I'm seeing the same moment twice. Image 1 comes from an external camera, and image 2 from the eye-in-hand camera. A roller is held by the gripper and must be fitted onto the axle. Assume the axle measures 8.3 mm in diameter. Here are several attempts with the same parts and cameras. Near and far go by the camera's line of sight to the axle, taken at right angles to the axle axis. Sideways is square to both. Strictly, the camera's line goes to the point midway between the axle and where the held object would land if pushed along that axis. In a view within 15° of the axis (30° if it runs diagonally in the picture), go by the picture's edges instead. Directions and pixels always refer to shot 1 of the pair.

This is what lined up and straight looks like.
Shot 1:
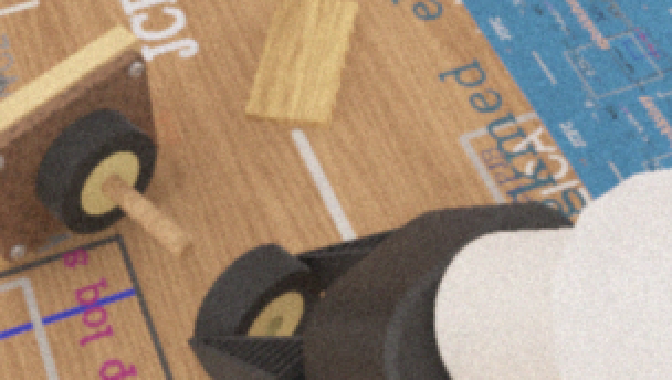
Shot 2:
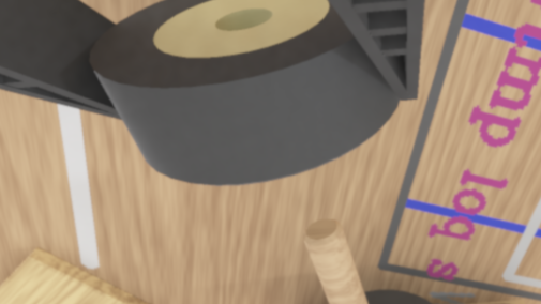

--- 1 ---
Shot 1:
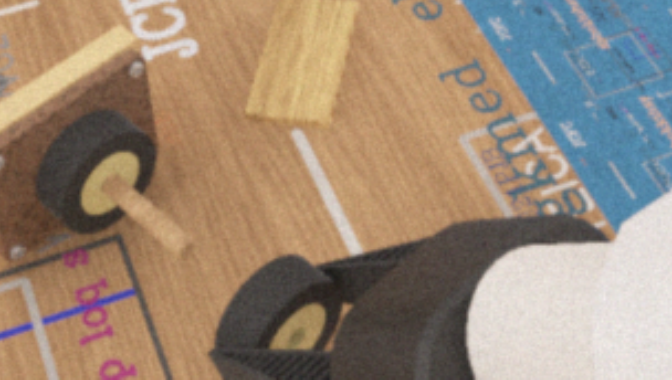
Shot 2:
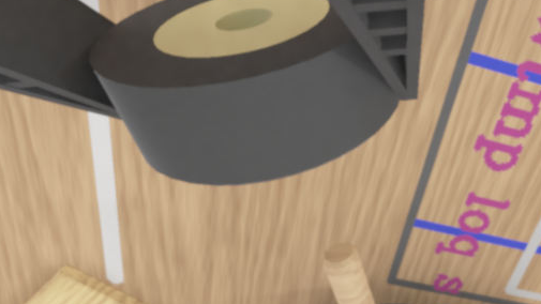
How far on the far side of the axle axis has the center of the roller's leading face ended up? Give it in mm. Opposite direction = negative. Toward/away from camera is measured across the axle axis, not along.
-3.5
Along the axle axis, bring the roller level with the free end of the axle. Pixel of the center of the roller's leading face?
[186, 243]
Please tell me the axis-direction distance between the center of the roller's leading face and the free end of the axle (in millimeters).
40.2 mm
